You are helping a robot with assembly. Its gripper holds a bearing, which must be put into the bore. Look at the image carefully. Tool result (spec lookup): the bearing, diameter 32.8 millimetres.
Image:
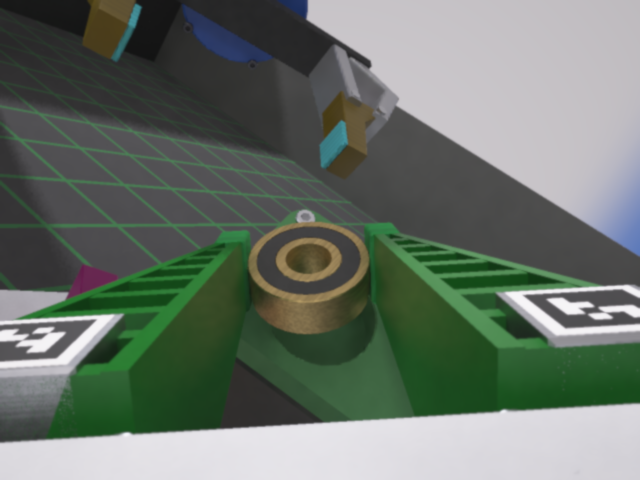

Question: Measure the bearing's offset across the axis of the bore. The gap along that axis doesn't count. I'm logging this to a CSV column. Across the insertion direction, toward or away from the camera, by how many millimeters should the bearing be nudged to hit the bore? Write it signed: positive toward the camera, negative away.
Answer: -4

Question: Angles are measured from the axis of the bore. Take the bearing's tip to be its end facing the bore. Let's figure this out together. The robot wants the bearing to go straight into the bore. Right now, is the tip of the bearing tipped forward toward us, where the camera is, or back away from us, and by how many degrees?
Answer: Forward toward us, 12 degrees.

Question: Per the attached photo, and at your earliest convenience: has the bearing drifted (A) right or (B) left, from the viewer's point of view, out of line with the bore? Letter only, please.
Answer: B

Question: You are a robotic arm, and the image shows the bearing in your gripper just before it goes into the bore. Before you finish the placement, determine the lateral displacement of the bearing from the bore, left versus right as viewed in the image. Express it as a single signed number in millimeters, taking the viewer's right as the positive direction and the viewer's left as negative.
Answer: -6 mm

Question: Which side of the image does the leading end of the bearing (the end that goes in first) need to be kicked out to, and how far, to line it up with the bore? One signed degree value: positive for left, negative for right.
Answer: 18°

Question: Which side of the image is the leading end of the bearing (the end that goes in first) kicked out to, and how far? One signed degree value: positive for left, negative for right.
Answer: -18°
